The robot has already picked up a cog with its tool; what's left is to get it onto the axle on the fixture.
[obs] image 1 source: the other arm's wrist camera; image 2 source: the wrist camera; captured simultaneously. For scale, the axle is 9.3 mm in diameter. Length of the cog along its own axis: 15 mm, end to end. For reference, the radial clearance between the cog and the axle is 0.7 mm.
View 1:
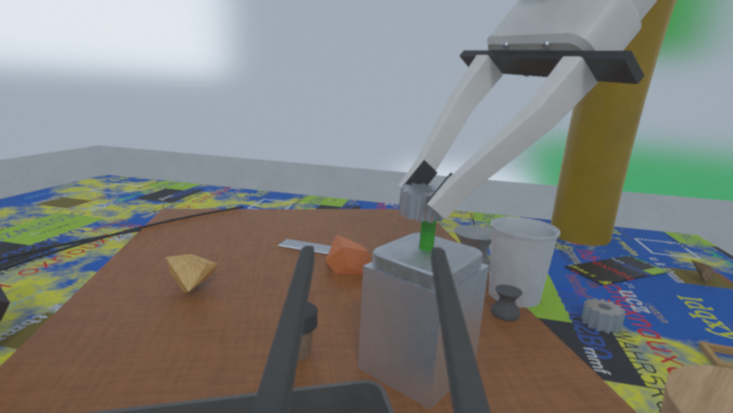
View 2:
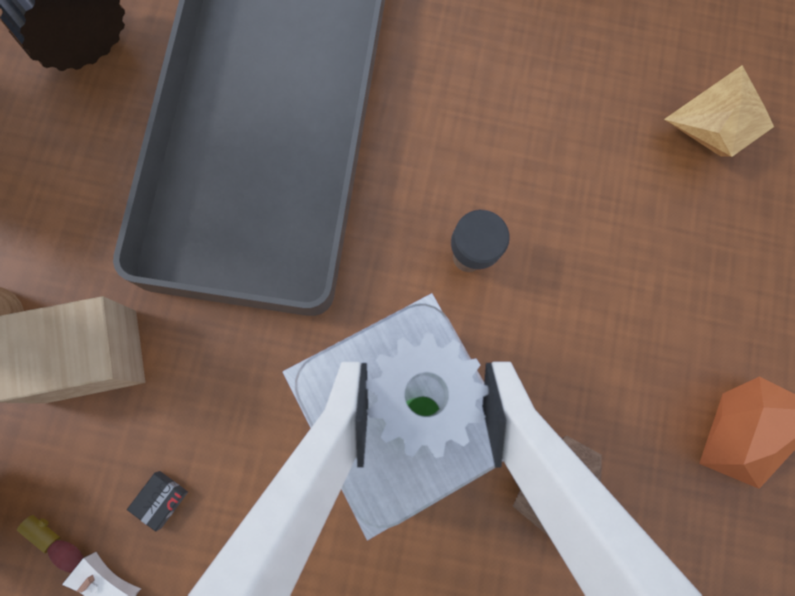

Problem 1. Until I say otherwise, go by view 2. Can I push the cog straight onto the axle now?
Not yet. Swing the cog's tail end 3.2° right, pivoting on its leading end. Move the cog 5 mm down in the image. Then guide it straight on.
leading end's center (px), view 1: [422, 214]
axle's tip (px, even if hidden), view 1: [429, 215]
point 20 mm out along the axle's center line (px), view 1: [432, 183]
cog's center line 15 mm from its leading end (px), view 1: [425, 190]
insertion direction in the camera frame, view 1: [-0.05, 0.96, 0.27]
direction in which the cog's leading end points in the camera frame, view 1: [-0.07, 0.95, 0.32]
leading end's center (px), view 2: [423, 396]
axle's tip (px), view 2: [423, 413]
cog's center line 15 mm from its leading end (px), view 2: [426, 394]
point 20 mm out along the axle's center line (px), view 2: [431, 414]
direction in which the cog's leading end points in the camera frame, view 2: [0.00, 0.20, 0.98]
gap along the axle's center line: 1 mm
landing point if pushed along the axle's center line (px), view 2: [423, 396]
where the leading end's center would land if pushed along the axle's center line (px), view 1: [422, 215]
